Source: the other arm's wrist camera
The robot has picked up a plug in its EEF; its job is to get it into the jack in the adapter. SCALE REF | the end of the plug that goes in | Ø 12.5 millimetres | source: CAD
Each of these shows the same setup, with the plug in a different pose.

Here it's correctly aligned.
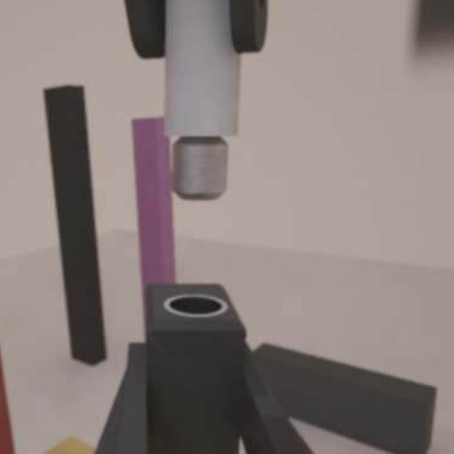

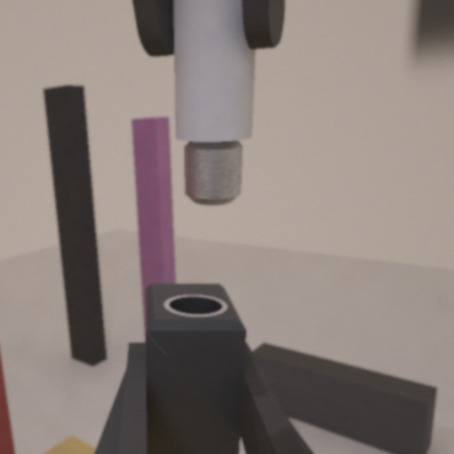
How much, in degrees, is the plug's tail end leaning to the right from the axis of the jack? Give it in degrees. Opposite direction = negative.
-1
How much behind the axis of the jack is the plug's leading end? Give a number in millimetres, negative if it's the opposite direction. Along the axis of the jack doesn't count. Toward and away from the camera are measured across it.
-2.9
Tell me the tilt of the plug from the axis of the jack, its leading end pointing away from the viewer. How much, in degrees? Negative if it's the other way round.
6

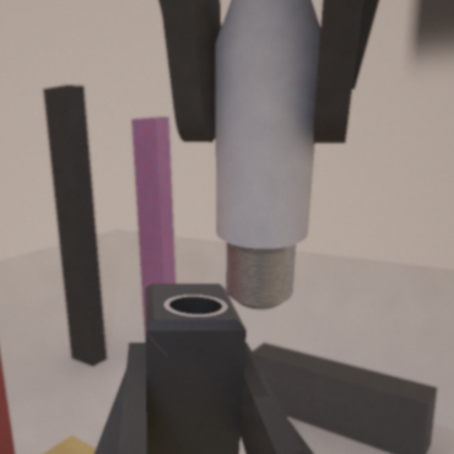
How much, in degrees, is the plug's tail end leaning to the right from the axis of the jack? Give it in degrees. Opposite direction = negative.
-2
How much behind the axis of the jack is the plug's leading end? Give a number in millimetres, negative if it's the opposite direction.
-21.0
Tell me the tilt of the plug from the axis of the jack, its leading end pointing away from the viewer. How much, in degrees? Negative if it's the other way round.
10

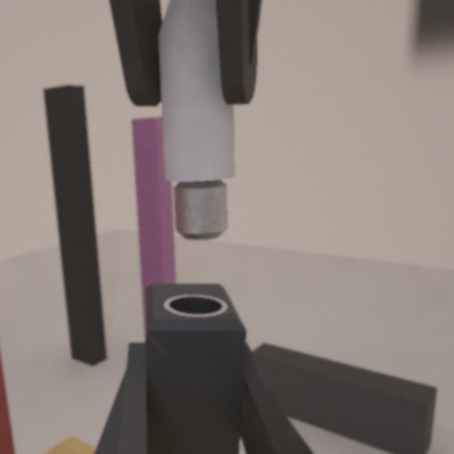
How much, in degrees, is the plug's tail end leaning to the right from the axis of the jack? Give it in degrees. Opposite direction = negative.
-3
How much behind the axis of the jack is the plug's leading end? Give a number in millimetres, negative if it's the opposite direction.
3.0
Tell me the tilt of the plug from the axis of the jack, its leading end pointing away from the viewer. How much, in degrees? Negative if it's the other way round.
-1

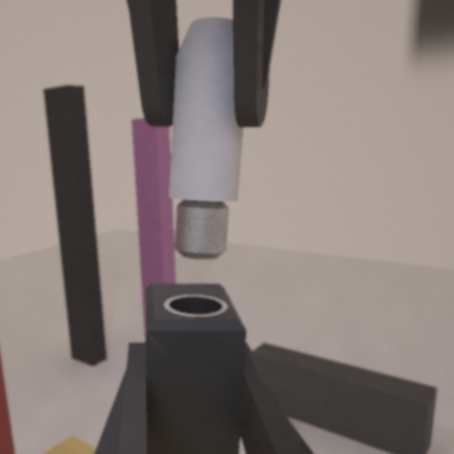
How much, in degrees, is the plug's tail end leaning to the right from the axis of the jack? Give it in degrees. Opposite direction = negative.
2
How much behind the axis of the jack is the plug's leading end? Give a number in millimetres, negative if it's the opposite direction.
2.3
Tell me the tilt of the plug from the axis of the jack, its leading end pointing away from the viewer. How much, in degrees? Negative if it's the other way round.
-4

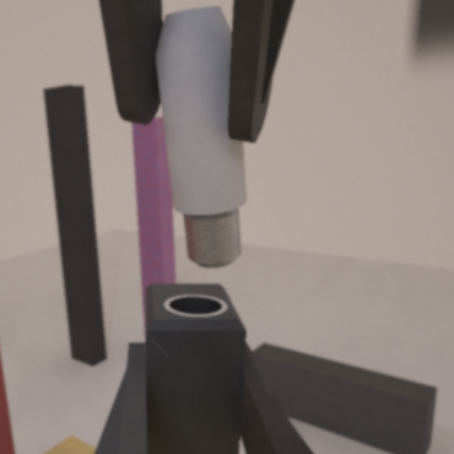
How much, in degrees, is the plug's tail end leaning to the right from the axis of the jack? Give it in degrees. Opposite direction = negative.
-7
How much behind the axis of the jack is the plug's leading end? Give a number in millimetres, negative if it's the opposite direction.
-1.7
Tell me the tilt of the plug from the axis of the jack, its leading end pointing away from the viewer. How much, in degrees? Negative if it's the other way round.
9

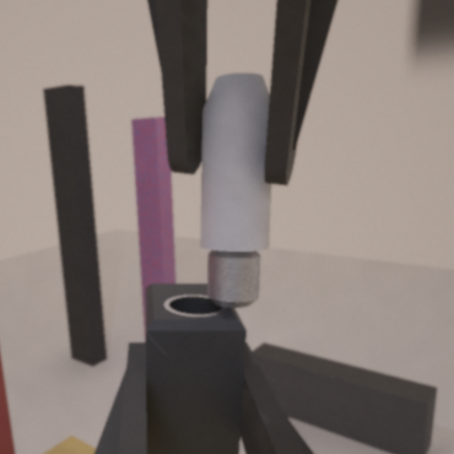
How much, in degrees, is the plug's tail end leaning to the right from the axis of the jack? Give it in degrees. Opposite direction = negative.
-1
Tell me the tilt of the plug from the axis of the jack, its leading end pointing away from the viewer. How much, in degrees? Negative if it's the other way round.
-5

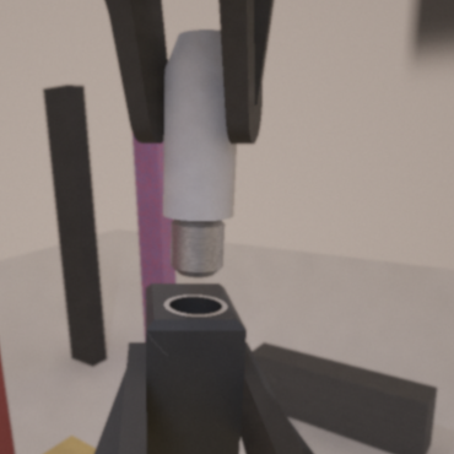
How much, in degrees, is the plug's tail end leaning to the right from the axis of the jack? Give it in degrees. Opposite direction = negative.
0
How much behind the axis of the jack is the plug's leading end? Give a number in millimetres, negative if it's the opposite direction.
-0.2
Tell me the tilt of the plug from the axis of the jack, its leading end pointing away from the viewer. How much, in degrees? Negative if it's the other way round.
0
